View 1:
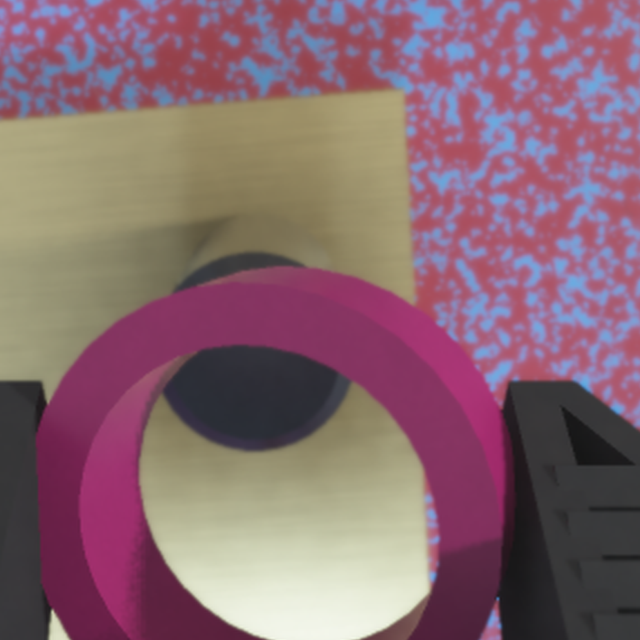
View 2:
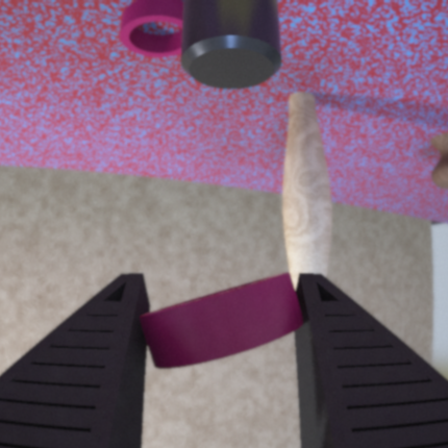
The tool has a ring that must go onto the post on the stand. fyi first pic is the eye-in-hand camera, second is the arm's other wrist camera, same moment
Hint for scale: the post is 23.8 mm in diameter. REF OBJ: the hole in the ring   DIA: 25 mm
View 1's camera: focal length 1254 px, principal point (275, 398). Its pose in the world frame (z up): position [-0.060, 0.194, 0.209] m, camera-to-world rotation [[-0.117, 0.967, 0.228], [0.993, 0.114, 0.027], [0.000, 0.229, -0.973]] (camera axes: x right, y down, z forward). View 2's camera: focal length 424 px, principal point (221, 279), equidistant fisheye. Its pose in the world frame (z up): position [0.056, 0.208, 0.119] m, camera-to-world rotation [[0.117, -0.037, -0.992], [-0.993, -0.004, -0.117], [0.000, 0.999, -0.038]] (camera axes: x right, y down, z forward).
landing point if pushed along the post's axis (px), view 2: (214, 71)
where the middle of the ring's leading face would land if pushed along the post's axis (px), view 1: (288, 352)
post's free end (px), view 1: (254, 357)
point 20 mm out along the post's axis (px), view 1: (251, 396)
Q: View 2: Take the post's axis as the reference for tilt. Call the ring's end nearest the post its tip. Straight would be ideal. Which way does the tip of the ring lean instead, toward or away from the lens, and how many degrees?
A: Toward the lens, 2°
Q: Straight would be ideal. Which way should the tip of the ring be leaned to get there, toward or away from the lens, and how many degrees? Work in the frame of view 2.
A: Away from the lens, 2°
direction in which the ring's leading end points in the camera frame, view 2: [-0.28, -0.96, 0.01]
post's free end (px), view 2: (231, 70)
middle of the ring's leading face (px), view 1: (295, 487)
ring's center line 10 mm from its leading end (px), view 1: (255, 526)
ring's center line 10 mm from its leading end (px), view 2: (227, 338)
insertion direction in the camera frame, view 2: [0.00, -1.00, 0.04]
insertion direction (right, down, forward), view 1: [0.00, -0.23, 0.97]
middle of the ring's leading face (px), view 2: (214, 293)
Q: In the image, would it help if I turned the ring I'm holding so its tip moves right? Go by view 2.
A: Yes
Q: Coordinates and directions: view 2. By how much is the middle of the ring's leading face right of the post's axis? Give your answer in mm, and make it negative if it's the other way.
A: -4
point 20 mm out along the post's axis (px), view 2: (232, 148)
